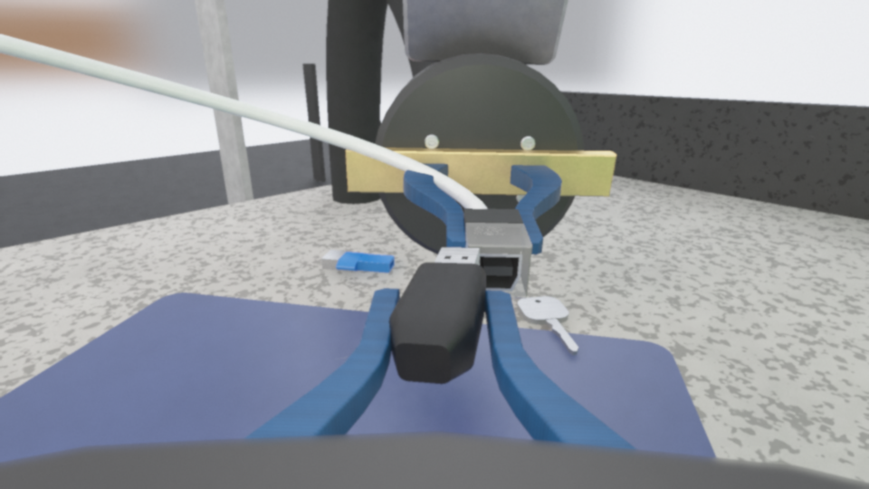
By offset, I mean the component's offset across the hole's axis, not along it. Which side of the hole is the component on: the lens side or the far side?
the lens side
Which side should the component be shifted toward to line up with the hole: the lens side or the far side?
the far side
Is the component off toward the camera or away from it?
toward
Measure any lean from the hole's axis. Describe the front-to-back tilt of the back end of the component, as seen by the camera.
Leaning toward the camera
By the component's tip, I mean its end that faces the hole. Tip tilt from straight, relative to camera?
4° away from the camera.
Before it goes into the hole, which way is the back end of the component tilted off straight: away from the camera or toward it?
The back end is tilted 4° toward the camera.
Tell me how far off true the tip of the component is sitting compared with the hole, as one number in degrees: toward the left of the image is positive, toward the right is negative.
-10°
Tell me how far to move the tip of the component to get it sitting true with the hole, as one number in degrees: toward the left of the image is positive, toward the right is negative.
10°
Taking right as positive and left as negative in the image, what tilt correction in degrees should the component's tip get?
-10°
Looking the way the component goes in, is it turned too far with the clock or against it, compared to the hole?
Against it
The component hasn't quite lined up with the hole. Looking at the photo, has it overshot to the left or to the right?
It has overshot to the left.
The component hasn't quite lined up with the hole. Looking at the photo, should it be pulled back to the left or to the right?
It should be pulled back to the right.
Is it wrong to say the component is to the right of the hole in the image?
Yes
